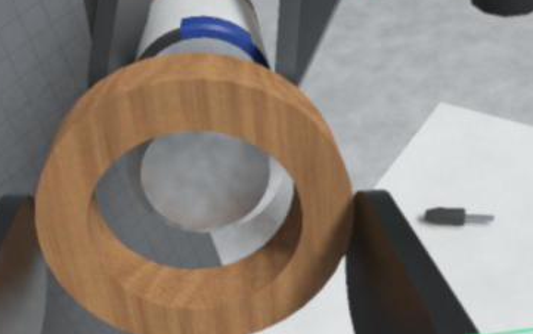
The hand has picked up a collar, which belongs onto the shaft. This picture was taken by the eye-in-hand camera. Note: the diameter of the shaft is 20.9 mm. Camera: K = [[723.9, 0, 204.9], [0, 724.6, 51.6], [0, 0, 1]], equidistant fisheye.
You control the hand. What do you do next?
Shift the collar 2.1 mm closer to the camera. Then guide it straight on.
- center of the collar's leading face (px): [194, 190]
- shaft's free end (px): [205, 175]
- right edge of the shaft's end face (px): [270, 173]
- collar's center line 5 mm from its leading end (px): [194, 211]
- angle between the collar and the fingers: 0 degrees
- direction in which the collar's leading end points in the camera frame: [-0.03, -0.35, 0.94]

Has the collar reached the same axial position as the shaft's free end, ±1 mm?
yes
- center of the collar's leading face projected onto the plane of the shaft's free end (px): [194, 189]
